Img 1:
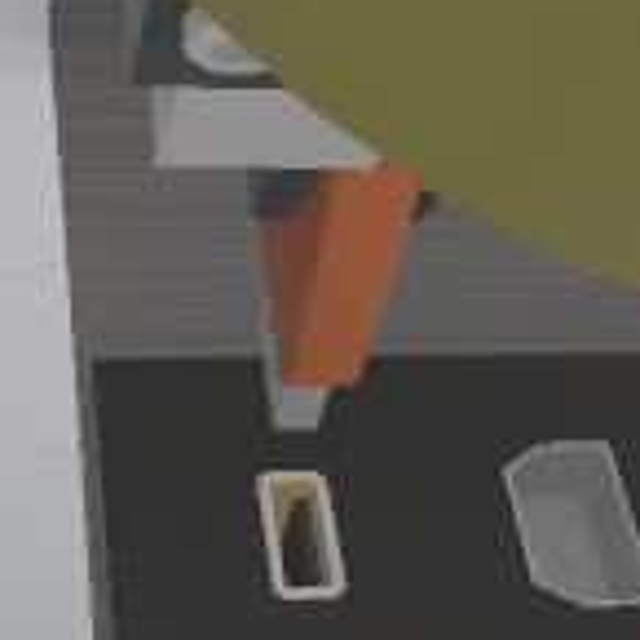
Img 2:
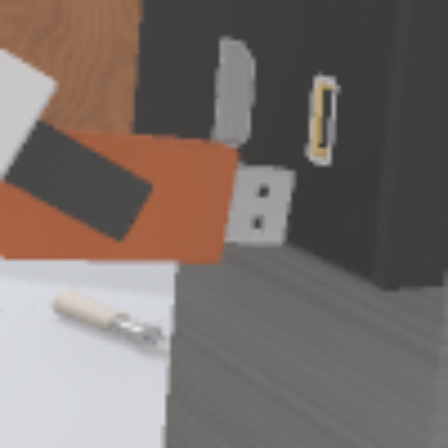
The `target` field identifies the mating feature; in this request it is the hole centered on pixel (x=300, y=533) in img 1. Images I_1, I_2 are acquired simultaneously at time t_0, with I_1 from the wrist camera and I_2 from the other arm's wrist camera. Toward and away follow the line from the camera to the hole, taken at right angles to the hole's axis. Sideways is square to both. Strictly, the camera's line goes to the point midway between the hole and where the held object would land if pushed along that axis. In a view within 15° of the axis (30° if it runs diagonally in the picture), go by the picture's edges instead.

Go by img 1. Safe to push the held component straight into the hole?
No. Tilt the held component's tail end 6 degrees to the far side, pivoting on its tip. Shift the held component 5.5 mm right and 12.9 mm to the near side. Then guide it straight in.
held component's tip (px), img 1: x=288, y=378
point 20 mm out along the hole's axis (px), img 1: x=341, y=406
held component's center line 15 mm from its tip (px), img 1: x=311, y=286
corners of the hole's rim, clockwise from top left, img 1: x=268, y=482, x=314, y=481, x=334, y=586, x=285, y=588
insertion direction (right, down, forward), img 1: [0.00, 0.62, 0.78]
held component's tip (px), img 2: x=282, y=205
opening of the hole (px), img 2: x=322, y=120
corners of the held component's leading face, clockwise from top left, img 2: x=281, y=167, x=296, y=172, x=283, y=245, x=268, y=238
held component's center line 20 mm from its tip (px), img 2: x=175, y=199
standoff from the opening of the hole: 6.6 mm
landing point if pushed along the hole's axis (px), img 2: x=316, y=204
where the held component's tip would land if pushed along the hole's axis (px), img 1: x=277, y=419
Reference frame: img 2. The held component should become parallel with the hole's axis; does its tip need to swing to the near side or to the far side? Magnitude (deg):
3 degrees to the near side
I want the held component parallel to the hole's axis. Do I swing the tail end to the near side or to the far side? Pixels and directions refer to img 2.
far side
